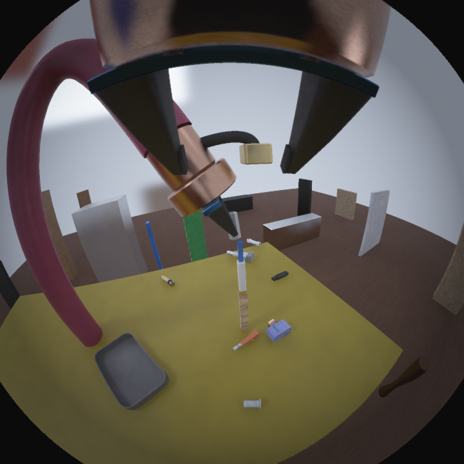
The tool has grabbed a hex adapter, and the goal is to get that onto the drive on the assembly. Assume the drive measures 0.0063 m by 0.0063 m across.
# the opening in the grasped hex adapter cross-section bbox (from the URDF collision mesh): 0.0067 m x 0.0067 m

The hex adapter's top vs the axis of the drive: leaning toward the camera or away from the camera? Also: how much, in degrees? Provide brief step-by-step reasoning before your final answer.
If it were straight, the hex adapter would be seen about 64° from end-on
It's seen about 71° from end-on
Its top leans 71 - 64 = 7° away from the camera, so its lower end points toward the camera
Final answer: Away, 7°

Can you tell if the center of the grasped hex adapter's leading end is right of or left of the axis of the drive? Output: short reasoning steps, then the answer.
Lower end at (235, 237), drive at (239, 241)
Gap along the axis ≈ 3.0 mm
Pushed straight on, it lands at (235, 240)
Its miss has a component of 4.2 px left
Scale that way ≈ 0.76 px/mm
Offset = 4.2 / 0.76 = 5.5 mm
Final answer: Left

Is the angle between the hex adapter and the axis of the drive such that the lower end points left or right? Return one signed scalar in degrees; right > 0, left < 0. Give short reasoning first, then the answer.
Lower end at (235, 237)
30 mm back along its center line: (231, 215)
If it were straight, that would be at (233, 216)
The difference has a component of 2.4 px left
At about 0.8 px/mm, that's 2.4 / 0.8 = 3.0 mm
Its top leans asin(3.0 / 30) = 6° that way, so its lower end points right
Final answer: 6

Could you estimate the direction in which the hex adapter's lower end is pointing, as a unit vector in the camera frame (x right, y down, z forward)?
[0.18, 0.94, 0.29]
